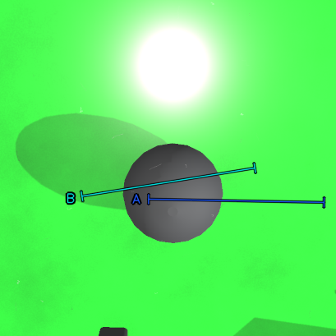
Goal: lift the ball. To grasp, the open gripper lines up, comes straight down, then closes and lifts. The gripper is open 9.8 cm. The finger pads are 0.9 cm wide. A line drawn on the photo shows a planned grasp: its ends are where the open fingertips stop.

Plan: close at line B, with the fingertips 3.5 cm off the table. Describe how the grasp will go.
It's held firmly, and lifts cleanly.
